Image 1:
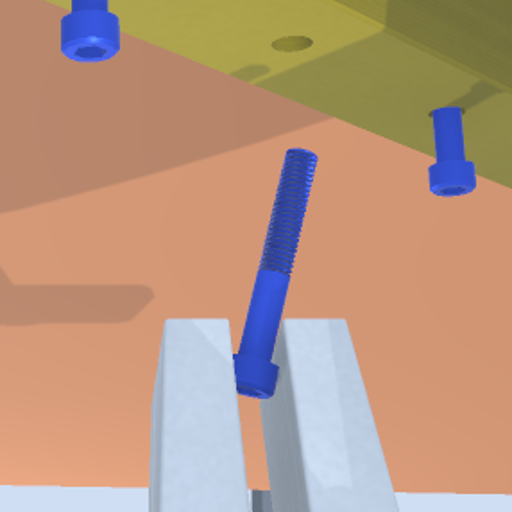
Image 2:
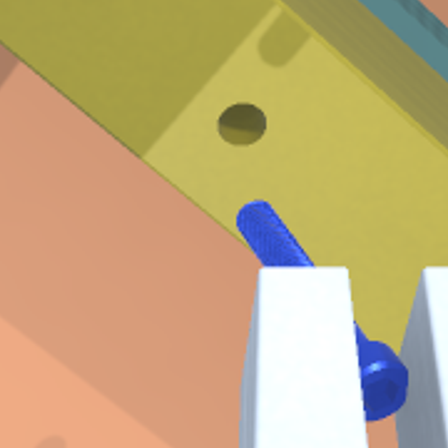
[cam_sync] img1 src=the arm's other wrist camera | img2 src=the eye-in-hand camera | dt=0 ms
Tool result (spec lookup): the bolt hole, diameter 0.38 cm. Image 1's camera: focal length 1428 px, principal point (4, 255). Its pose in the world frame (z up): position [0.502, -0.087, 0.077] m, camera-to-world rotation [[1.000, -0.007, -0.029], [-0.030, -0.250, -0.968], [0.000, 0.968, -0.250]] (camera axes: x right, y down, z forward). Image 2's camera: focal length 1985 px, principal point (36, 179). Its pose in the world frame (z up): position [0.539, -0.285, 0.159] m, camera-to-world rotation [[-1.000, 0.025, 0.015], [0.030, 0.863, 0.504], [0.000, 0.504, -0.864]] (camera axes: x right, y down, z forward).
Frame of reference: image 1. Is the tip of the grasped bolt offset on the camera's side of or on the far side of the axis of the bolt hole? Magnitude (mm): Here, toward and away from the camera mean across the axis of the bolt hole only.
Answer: 1 mm to the camera's side
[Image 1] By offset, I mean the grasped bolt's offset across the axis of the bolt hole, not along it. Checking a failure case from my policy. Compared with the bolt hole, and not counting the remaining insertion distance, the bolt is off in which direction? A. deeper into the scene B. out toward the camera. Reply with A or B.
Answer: B
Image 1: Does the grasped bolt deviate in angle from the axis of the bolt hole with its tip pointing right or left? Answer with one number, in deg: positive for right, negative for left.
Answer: 15
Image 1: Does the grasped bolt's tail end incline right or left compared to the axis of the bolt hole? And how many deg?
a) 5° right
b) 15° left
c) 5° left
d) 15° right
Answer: b
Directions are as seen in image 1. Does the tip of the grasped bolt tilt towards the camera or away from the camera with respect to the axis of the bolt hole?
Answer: away
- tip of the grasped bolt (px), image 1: (302, 154)
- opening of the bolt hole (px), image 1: (292, 43)
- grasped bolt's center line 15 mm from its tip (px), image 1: (265, 312)
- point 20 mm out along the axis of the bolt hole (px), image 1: (303, 253)
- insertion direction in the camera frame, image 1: [0.00, -0.97, 0.25]
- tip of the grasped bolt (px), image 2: (254, 217)
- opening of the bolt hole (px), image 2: (242, 124)
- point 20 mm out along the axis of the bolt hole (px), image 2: (268, 265)
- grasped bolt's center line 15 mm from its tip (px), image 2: (335, 331)
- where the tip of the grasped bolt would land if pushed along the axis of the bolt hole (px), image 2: (240, 141)
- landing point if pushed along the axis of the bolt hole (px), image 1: (295, 37)
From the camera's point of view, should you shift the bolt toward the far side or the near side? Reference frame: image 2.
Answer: The near side
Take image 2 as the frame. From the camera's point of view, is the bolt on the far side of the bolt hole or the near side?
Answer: The far side
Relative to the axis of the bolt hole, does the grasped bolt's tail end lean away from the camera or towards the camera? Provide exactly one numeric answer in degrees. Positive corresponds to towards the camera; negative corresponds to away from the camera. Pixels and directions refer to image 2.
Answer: -3
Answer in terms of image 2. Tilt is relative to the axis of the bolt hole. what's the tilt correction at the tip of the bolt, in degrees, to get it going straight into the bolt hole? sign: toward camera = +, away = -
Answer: -3°
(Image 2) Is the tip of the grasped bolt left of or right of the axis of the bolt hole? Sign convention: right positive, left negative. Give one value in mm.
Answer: 0
